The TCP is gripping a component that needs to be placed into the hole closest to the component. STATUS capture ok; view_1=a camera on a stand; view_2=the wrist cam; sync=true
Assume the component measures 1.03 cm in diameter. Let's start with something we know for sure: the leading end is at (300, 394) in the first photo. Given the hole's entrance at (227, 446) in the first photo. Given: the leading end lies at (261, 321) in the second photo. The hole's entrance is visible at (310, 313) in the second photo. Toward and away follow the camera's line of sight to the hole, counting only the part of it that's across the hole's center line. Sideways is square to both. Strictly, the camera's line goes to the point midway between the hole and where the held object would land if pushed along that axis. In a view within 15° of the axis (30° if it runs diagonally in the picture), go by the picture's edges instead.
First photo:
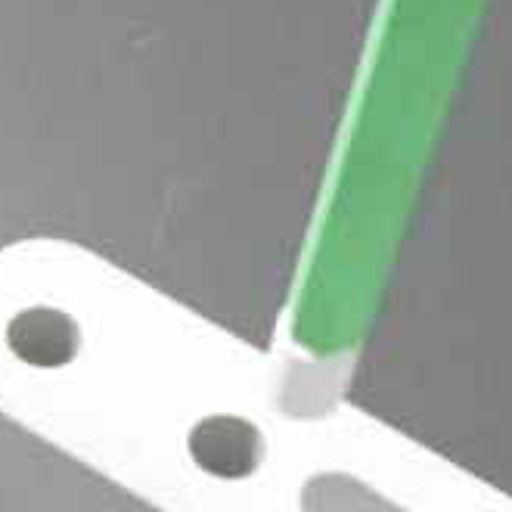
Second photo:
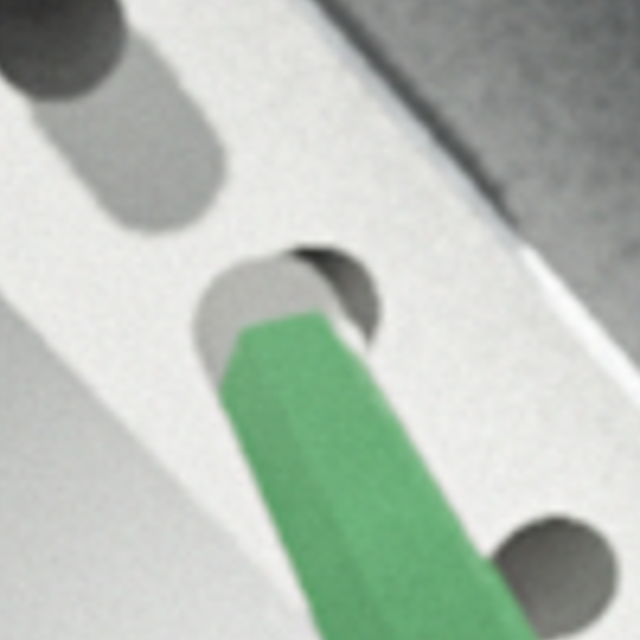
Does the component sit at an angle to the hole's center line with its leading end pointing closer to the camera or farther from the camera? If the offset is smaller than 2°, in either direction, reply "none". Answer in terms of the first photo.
none

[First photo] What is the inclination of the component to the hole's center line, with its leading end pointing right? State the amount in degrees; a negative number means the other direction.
+1

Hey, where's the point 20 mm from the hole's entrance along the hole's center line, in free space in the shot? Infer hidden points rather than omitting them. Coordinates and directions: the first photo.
(260, 349)

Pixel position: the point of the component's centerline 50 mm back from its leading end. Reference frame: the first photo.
(400, 95)

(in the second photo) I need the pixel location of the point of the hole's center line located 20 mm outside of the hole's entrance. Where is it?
(355, 390)

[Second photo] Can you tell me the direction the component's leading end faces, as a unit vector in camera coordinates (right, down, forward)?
[-0.03, -0.35, 0.94]

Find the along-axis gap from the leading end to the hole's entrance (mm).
13.9 mm

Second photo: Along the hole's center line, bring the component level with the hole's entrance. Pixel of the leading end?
(236, 271)

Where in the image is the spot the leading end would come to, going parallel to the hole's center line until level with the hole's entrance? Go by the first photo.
(276, 460)

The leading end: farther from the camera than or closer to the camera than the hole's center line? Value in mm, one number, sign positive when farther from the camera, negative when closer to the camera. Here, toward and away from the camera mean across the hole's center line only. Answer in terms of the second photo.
-5.6

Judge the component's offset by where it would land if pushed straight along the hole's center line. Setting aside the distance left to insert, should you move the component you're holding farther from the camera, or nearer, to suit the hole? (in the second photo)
Farther
